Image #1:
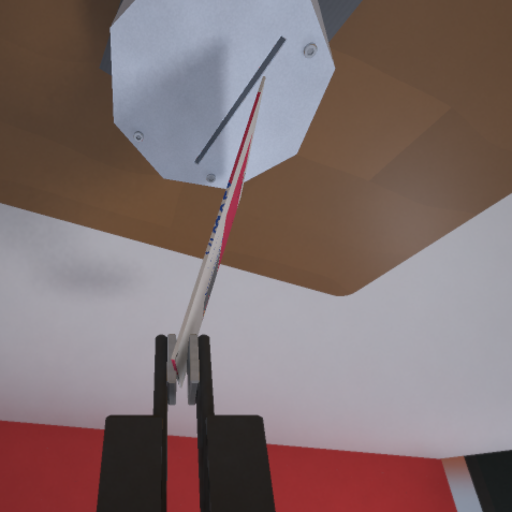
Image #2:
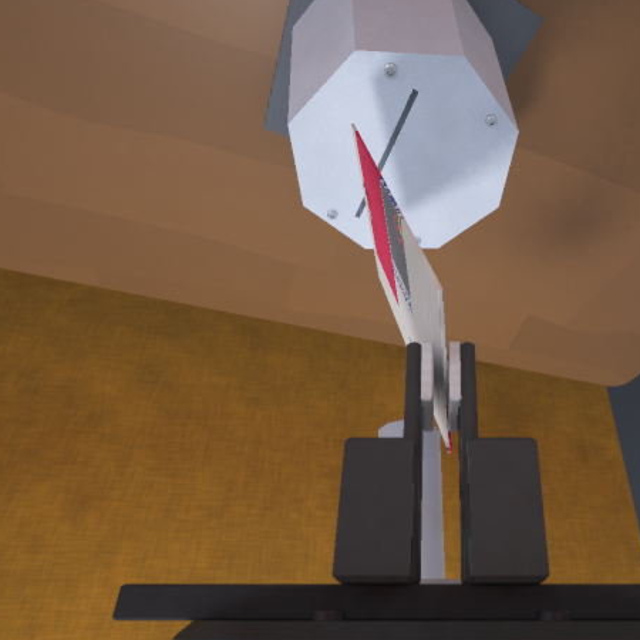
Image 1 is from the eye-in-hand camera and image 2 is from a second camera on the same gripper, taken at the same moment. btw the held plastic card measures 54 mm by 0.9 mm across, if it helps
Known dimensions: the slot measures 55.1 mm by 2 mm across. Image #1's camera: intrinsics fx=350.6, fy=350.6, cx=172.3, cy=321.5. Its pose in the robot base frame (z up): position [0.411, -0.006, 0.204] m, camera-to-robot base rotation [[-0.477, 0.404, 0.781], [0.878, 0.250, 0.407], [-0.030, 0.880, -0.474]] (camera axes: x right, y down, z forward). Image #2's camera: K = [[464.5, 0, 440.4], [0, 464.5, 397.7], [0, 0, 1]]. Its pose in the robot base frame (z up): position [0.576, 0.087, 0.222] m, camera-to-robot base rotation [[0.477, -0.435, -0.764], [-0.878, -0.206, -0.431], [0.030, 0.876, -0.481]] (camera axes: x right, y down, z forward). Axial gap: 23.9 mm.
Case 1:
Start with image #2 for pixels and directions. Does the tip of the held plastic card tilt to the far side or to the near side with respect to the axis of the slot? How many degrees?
Far side, 15°

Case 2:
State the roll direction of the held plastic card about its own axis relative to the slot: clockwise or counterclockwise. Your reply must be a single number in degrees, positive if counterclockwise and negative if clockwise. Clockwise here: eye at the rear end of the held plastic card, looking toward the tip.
29

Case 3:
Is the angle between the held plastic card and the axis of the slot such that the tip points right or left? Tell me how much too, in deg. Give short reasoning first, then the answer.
Tip at (367, 210)
50 mm back along its center line: (405, 295)
If it were straight, that would be at (375, 331)
The difference has a component of 32.6 px right
At about 3.54 px/mm, that's 32.6 / 3.54 = 9.2 mm
Its rear end leans asin(9.2 / 50) = 11° that way, so its tip points left
So: Left, 11°

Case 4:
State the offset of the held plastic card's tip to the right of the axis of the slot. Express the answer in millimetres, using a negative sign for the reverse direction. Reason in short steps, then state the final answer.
Tip at (367, 210), slot at (383, 162)
Gap along the axis ≈ 23.9 mm
Pushed straight in, it lands at (365, 163)
Its miss has a component of 18.1 px left
Scale that way ≈ 2.76 px/mm
Offset = 18.1 / 2.76 = 6.6 mm
So: -6.6
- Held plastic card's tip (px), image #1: (249, 148)
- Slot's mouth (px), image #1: (233, 110)
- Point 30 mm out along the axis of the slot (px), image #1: (230, 157)
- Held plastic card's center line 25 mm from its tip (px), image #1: (231, 205)
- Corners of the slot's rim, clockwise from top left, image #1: (280, 37), (285, 41), (198, 164), (194, 161)
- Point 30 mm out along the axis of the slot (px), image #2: (388, 221)
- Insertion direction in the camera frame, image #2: [-0.11, -0.89, 0.44]
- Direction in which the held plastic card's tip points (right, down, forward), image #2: [-0.31, -0.72, 0.62]
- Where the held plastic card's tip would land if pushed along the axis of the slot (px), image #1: (249, 111)

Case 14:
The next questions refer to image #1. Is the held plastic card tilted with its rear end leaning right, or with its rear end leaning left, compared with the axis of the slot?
Left
